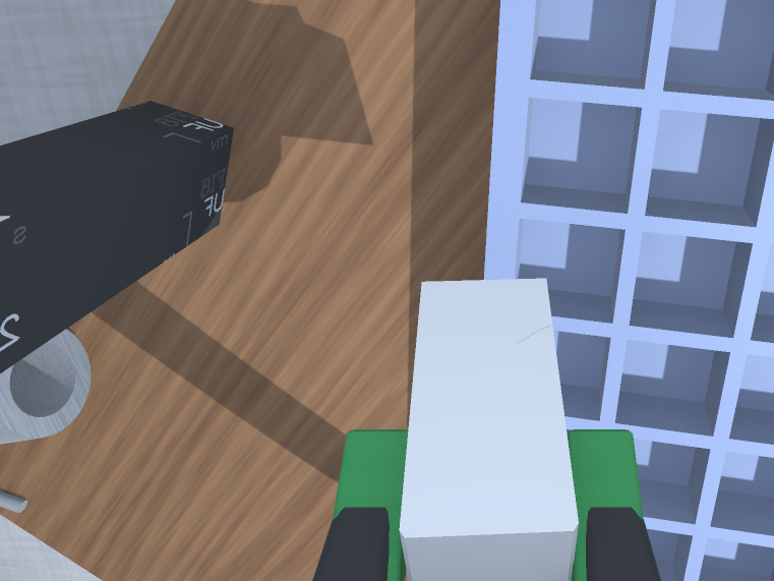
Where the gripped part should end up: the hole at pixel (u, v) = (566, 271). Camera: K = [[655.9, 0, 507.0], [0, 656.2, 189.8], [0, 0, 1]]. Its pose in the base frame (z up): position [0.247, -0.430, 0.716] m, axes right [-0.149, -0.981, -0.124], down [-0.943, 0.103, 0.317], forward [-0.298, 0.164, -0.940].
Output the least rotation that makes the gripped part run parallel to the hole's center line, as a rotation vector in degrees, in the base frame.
[-7, 18, 0]
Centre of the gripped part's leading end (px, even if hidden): [485, 320]
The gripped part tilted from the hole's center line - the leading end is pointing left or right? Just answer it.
Left
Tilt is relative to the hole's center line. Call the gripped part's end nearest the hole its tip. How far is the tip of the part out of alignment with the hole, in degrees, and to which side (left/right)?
12 degrees, left
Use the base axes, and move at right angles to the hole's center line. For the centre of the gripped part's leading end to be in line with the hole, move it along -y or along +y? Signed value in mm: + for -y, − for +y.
13
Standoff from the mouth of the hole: 29 mm
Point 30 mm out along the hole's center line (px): [560, 345]
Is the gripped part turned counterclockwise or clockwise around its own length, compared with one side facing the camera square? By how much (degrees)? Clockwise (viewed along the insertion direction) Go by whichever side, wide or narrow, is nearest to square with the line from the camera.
0°
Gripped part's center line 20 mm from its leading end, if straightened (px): [464, 387]
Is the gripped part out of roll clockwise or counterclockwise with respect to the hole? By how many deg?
3° counterclockwise
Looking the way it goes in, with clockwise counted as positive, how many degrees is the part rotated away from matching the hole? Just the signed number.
-3
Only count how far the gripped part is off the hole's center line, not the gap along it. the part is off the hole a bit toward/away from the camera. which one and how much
toward, 1 mm
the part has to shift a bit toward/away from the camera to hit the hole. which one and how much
away, 1 mm
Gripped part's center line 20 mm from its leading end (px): [487, 417]
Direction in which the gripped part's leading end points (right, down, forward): [-0.04, -0.58, 0.81]
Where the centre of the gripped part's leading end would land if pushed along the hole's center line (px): [505, 254]
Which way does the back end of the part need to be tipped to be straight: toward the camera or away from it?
The back end needs to be tipped toward the camera.
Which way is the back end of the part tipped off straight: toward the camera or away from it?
The back end is tipped away from the camera.
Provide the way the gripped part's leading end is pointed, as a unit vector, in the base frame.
[0.31, 0.12, -0.94]
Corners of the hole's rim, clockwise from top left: [519, 218], [625, 229], [612, 323], [512, 311]
